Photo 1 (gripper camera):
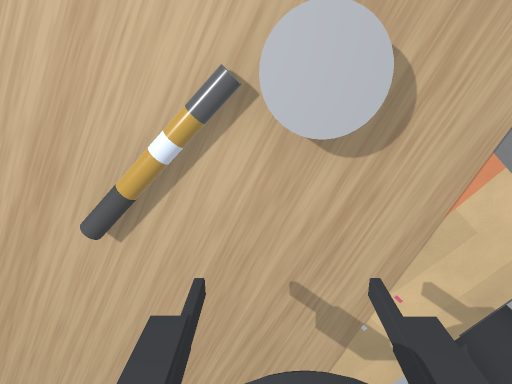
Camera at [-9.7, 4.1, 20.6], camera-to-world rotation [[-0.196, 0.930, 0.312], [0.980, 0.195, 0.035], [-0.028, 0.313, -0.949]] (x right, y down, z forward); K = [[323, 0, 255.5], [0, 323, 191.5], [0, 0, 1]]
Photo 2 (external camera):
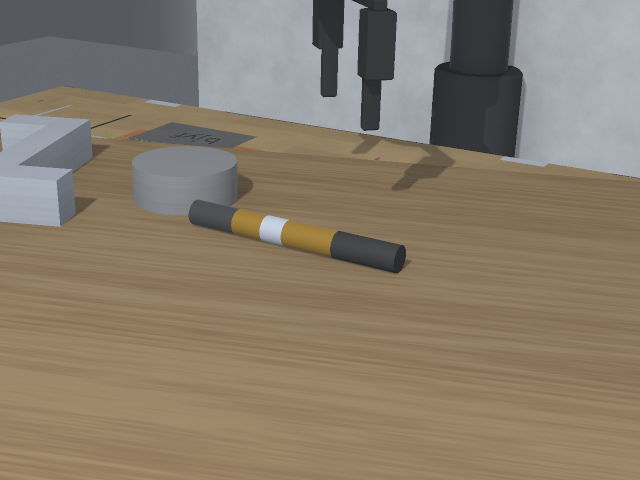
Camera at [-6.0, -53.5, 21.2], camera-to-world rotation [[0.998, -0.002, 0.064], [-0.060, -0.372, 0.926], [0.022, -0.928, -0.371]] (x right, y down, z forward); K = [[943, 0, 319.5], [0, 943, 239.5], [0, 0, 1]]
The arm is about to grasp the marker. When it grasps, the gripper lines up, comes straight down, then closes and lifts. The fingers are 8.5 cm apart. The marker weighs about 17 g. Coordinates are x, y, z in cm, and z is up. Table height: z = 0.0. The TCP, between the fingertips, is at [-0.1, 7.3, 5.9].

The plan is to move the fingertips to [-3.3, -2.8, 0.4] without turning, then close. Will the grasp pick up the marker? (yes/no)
yes

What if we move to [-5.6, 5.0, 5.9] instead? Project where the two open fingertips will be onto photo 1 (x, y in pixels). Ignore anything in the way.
[176, 179] and [357, 178]

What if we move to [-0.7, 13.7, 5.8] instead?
[326, 296] and [488, 296]

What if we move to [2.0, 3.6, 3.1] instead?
[150, 276] and [286, 276]

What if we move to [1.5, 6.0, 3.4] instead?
[188, 278] and [326, 278]

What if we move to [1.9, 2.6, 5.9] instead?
[116, 300] and [272, 301]

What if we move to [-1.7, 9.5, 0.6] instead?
[256, 224] and [383, 223]

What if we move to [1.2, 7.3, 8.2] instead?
[193, 336] and [373, 337]

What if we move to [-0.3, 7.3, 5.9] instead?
[206, 282] and [369, 282]
